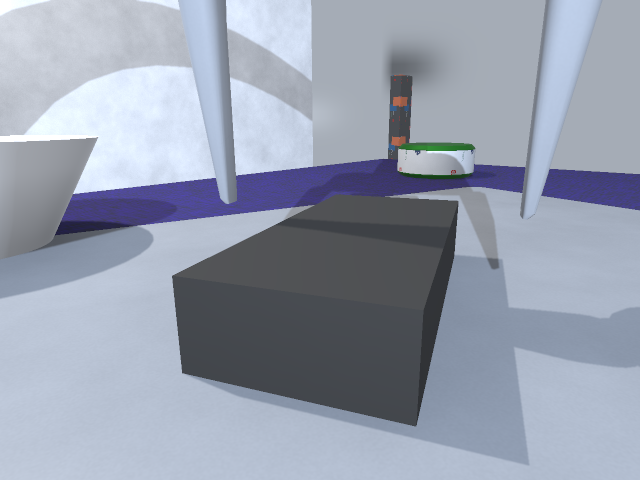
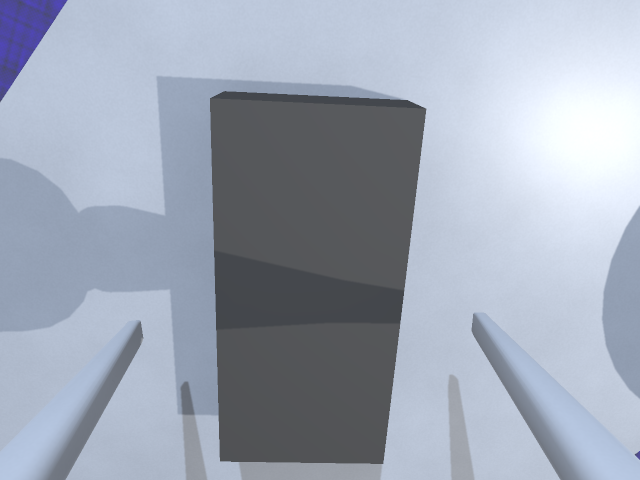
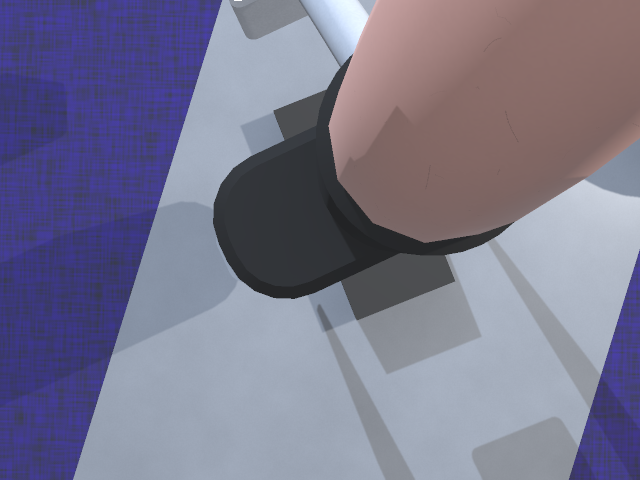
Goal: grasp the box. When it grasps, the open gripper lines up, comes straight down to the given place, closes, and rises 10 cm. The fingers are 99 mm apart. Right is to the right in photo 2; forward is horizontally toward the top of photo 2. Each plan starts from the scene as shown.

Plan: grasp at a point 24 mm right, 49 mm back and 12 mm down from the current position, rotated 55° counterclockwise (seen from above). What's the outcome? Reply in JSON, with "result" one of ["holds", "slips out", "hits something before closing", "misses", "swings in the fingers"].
{"result": "slips out"}

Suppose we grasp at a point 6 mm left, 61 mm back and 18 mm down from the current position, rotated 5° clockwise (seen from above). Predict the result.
It slips out as the fingers close.

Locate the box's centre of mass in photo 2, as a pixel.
(309, 289)

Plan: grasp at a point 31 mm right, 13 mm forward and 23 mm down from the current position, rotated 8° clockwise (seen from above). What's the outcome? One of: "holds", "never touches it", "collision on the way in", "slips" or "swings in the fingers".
collision on the way in

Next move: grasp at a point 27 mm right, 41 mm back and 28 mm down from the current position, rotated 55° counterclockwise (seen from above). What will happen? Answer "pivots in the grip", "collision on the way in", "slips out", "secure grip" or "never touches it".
slips out

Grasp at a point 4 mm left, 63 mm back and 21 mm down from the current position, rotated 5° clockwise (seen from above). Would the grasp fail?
Yes
